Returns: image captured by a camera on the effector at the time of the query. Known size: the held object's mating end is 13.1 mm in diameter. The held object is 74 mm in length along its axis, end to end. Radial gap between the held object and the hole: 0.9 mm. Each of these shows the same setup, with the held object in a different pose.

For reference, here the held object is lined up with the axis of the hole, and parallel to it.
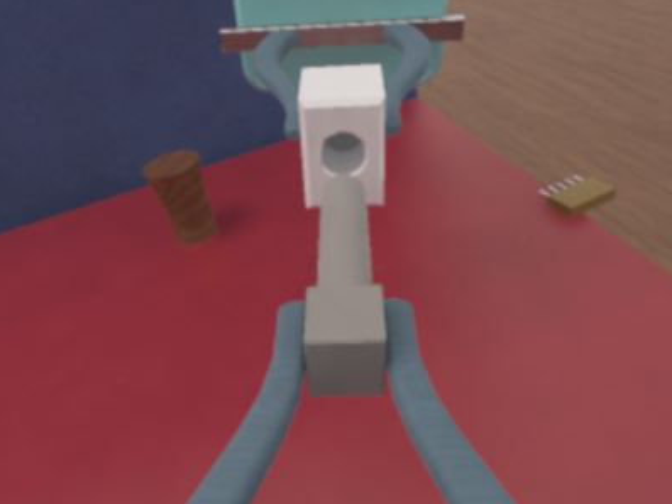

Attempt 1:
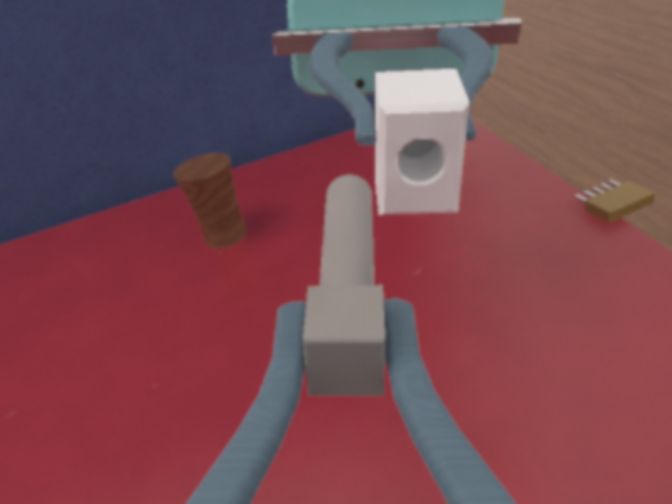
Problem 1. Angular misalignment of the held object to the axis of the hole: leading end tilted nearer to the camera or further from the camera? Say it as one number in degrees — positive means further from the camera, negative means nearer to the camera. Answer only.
0
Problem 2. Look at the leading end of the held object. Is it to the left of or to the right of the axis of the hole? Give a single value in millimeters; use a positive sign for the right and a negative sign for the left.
-23.0
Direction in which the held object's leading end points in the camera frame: [0.05, -0.64, 0.77]

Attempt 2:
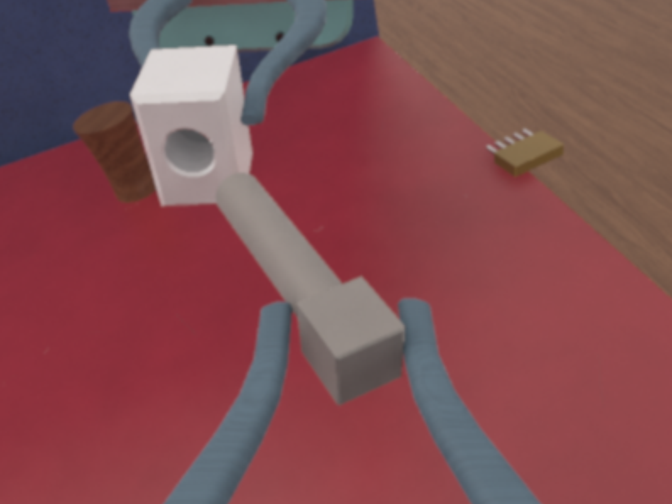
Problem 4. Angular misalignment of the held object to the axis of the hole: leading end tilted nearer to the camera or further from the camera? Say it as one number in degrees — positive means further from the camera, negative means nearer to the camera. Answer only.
11
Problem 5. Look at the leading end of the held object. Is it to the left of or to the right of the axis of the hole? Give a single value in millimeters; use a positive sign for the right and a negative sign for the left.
16.2
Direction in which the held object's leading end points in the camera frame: [-0.46, -0.62, 0.63]

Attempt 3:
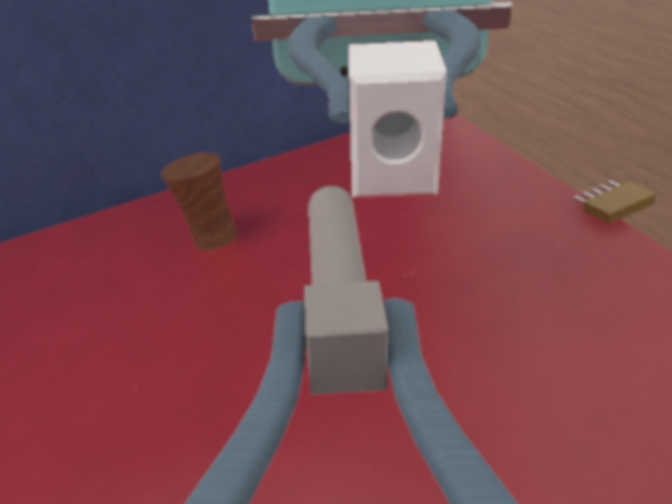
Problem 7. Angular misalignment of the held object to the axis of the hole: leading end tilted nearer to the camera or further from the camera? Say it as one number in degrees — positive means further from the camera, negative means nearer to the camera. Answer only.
3
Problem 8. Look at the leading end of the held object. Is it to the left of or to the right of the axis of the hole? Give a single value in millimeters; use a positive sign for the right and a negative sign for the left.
-20.2
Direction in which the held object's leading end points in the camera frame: [-0.03, -0.58, 0.81]

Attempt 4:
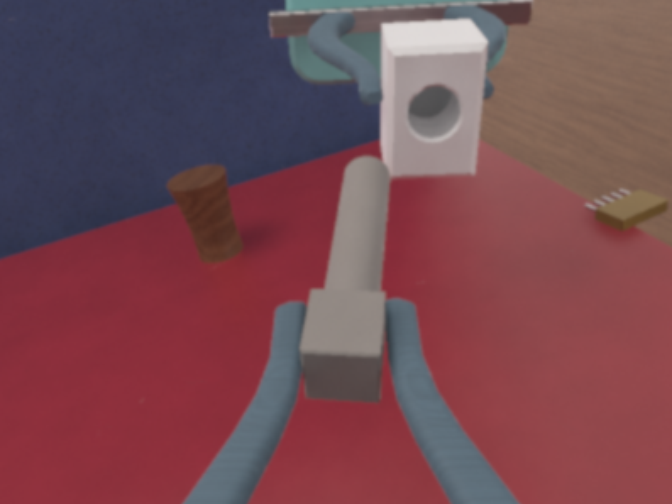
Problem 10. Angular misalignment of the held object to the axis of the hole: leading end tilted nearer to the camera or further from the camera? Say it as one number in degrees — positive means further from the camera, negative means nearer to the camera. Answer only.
-9
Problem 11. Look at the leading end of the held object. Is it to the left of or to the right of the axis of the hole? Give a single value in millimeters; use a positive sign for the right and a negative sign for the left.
-22.1
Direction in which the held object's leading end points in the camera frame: [0.13, -0.72, 0.68]

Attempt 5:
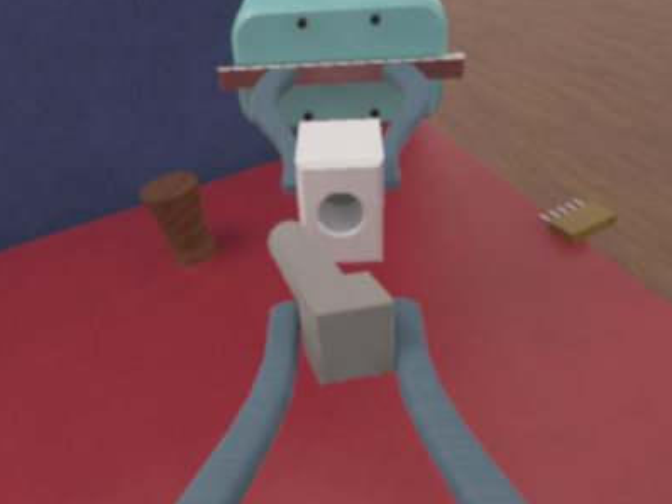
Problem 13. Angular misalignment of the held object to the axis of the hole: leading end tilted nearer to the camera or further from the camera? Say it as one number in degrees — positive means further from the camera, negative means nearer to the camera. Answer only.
17
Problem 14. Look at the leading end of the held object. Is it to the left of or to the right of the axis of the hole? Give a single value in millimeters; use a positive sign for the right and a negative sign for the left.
-15.6
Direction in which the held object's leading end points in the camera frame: [-0.22, -0.39, 0.89]

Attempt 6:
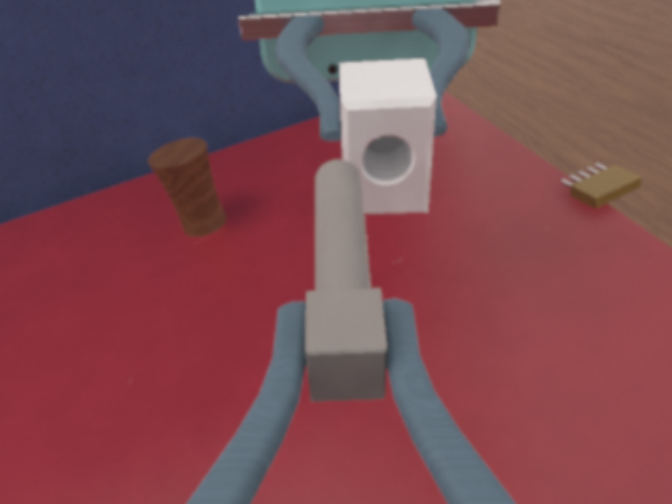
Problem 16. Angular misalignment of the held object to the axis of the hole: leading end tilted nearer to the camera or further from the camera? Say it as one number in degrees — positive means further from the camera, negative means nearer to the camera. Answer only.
-4
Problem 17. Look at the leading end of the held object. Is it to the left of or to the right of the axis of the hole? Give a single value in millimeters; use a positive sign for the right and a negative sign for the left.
-14.8
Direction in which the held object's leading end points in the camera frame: [0.00, -0.71, 0.70]

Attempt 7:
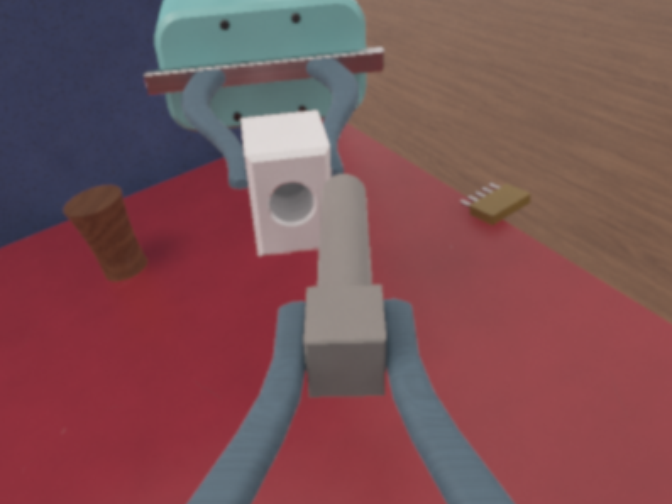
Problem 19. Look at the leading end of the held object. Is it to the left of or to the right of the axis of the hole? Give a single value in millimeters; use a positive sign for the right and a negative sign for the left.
16.2
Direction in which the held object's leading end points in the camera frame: [0.03, -0.64, 0.77]
